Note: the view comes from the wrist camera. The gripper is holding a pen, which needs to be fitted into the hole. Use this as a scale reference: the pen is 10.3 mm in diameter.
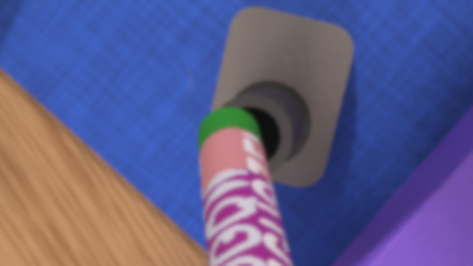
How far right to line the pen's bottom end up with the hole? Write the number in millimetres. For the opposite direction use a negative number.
-1

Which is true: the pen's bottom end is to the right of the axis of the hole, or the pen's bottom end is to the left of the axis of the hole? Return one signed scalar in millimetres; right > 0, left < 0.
1

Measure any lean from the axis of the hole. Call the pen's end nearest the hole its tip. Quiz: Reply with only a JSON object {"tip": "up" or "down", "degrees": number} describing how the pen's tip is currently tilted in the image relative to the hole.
{"tip": "up", "degrees": 17}

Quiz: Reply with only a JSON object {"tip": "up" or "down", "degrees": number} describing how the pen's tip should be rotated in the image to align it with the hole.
{"tip": "down", "degrees": 17}

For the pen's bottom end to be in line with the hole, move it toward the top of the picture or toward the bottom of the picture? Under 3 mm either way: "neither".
down

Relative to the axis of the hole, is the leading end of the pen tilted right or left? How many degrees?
11° left

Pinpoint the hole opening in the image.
[250, 136]

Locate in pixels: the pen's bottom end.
[227, 133]

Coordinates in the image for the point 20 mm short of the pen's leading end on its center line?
[236, 184]

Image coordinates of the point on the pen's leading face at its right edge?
[252, 132]

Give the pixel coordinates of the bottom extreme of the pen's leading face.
[227, 156]

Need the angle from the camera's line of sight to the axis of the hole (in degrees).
8

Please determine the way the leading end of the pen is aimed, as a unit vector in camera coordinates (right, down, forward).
[-0.10, -0.43, 0.90]

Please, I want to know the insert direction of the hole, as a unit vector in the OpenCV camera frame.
[0.09, -0.14, 0.99]

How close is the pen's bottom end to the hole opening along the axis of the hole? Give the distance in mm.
Hard to tell when looking along the axis: about 26 to 46 mm. A side view would settle it.

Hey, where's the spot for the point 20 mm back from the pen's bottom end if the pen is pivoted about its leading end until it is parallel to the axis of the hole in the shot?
[209, 145]

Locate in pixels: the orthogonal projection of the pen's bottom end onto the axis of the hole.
[224, 156]

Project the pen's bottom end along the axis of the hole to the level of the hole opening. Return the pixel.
[253, 118]
